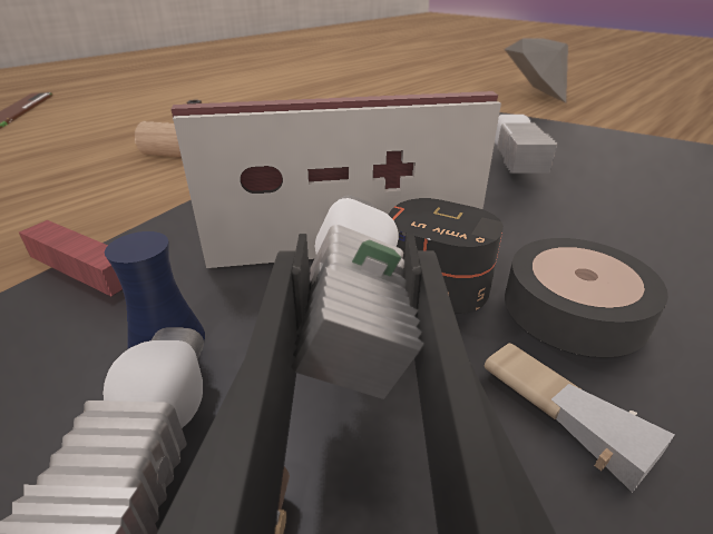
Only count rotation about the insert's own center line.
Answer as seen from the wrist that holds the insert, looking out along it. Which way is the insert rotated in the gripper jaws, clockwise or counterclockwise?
Clockwise

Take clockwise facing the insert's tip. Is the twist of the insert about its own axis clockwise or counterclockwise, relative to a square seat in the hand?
Counterclockwise

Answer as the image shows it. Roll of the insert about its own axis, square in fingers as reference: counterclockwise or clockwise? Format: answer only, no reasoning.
Clockwise

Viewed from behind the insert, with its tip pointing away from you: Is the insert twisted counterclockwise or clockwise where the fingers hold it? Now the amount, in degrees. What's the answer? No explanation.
24.4° clockwise
